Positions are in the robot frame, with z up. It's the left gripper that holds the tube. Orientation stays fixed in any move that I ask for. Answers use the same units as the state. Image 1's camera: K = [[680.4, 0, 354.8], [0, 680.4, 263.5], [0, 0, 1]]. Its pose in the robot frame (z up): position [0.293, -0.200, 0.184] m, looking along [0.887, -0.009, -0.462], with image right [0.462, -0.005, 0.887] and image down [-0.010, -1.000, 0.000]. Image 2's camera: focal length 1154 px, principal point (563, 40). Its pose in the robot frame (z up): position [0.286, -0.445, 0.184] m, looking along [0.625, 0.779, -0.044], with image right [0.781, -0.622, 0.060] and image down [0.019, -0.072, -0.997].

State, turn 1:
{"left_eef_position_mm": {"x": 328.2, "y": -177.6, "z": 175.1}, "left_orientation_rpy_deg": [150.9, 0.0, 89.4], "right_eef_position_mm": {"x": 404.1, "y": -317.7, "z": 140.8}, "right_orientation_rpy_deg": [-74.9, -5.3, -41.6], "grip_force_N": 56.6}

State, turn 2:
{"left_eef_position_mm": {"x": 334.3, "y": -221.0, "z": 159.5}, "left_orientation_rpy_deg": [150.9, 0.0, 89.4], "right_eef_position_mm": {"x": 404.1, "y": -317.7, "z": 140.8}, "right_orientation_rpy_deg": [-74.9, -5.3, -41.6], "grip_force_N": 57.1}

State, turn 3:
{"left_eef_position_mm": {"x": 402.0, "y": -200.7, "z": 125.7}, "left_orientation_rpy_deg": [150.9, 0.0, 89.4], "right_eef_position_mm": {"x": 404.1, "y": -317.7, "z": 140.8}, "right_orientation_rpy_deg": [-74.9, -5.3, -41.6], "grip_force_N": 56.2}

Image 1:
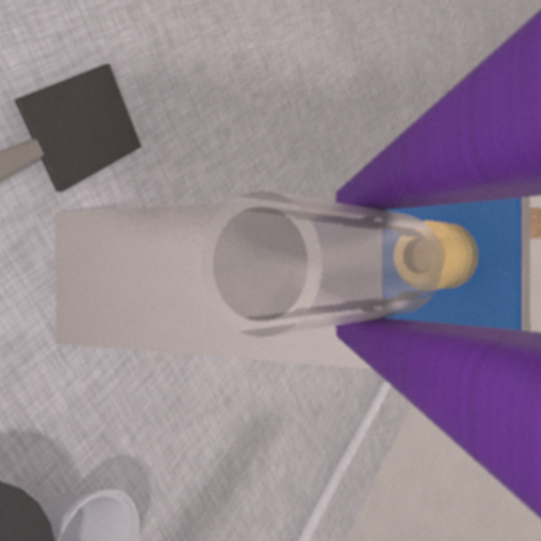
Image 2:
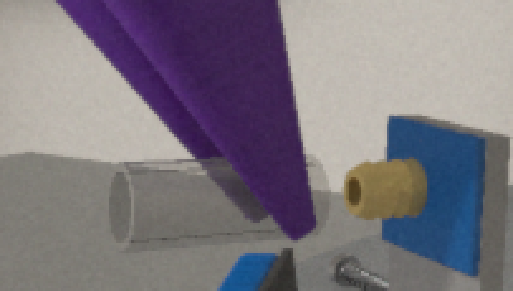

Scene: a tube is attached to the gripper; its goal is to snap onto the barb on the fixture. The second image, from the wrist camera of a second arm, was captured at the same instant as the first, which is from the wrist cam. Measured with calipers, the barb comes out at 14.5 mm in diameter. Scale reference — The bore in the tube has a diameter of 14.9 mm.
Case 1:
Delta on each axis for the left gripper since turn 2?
{"x": 67.7, "y": 20.3, "z": -33.8}
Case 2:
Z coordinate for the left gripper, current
125.7 mm
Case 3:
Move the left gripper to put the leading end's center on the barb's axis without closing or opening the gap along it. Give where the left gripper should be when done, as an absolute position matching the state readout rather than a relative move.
{"x": 402.0, "y": -199.1, "z": 125.6}
